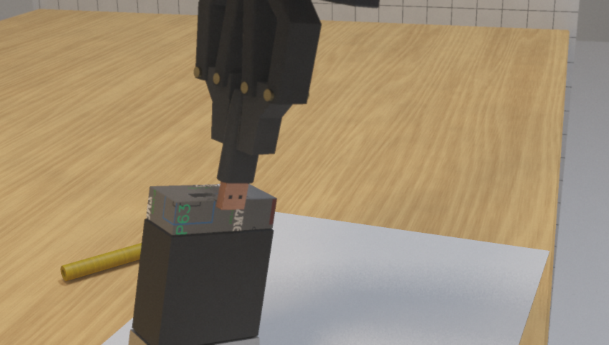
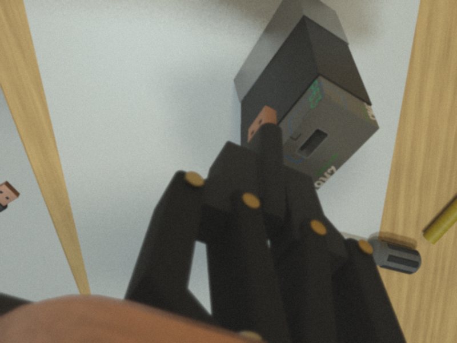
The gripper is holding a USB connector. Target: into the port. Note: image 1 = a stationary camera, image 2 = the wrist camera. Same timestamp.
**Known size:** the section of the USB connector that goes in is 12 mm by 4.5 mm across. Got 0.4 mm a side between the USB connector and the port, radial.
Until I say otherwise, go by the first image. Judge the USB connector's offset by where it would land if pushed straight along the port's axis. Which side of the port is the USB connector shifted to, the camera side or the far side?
The camera side, 17 mm.

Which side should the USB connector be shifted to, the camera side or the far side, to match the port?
The far side, 17 mm.

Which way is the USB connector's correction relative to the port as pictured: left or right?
Left

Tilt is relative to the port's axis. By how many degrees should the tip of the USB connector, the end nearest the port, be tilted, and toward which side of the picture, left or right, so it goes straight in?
3° to the right
